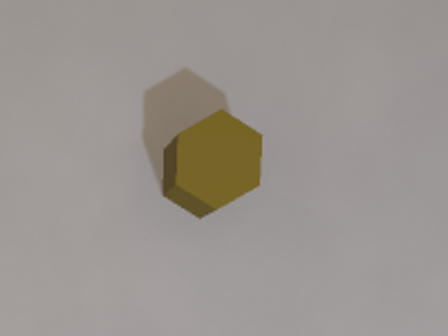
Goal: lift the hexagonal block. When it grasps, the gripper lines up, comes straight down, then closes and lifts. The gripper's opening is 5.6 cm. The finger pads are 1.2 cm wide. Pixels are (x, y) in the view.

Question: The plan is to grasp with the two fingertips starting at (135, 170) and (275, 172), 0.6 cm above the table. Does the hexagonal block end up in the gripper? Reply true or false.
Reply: true
